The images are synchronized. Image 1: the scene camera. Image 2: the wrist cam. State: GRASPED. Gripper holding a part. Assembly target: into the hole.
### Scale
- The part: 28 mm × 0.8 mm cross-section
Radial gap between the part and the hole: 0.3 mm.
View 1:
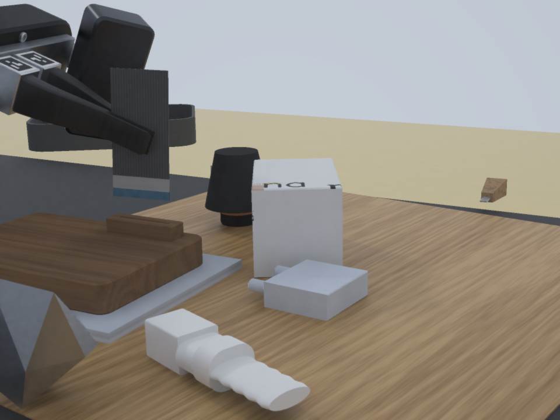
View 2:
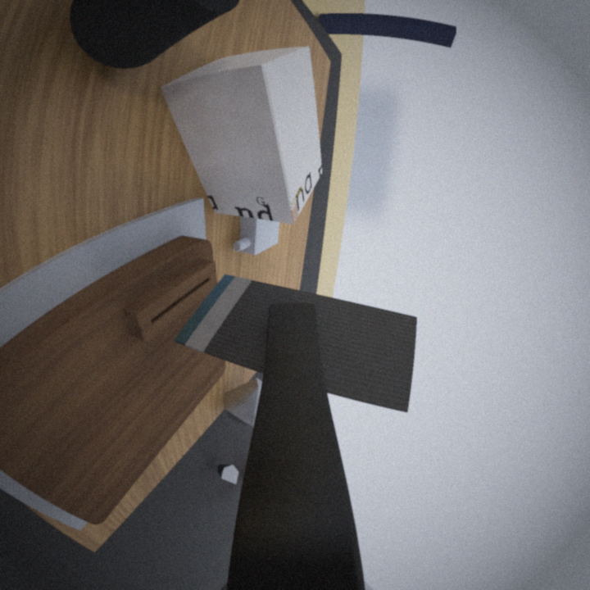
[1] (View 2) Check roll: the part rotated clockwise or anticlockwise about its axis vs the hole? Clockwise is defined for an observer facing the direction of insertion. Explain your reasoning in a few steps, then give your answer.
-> Across its leading end, its midline runs from (175, 339) to (224, 275)
Matched to the hole, that would run from (171, 331) to (226, 283)
So it's rolled about 13° anticlockwise
=> anticlockwise
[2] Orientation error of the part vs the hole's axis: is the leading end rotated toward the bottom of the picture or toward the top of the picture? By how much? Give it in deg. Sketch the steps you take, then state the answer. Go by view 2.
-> Leading end at (201, 304)
50 mm back along its center line: (377, 350)
If it were straight, that would be at (374, 359)
The difference has a component of 9.0 px toward the top of the picture
At about 4.18 px/mm, that's 9.0 / 4.18 = 2.2 mm
Its back end leans asin(2.2 / 50) = 3° that way, so its leading end points toward the bottom of the picture
=> down, 3 degrees
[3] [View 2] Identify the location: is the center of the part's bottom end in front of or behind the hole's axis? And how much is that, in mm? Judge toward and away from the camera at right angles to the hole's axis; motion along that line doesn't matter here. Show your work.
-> View 2: leading end at (201, 304), hole at (183, 298)
View 1: leading end at (141, 198), hole at (144, 219)
Let g be the gap along the axis, d the offset away from view 2's camera, and s the offset downward in view 2
s ≈ 0.1 mm
In view 2 it looks 5.7 mm out along the axis: 0.77 g + 0.63 d = 5.7
In view 1 it looks 10.1 mm out along the axis: 0.96 g - 0.26 d - 0.05 s = 10.1
Solving: g = 9.7 mm, d = -2.9 mm
=> in front, 2.9 mm
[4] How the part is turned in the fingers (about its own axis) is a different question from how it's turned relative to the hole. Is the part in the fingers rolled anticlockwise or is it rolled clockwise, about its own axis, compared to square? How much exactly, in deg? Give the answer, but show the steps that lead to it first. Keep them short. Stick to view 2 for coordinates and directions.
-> Across its leading end, its midline runs from (175, 339) to (224, 275)
Square in the fingers, that would run from (175, 339) to (224, 275)
So it's rolled about 0°
=> 0 degrees
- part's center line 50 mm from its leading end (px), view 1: (139, 90)
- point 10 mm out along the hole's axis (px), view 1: (142, 198)
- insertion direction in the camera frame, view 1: [0.02, 0.97, 0.26]
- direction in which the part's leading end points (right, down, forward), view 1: [-0.02, 0.97, 0.25]
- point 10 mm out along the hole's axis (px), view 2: (207, 306)
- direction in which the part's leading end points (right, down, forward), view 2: [-0.94, -0.22, 0.28]
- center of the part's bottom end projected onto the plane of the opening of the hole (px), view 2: (178, 296)
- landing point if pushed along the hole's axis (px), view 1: (142, 218)
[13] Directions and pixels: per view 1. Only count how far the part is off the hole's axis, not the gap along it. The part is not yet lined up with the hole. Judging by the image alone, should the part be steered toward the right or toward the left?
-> Toward the right
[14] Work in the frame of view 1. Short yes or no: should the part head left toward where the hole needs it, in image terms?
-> No
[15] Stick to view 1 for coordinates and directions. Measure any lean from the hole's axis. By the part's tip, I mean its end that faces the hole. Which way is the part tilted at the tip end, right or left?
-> Left
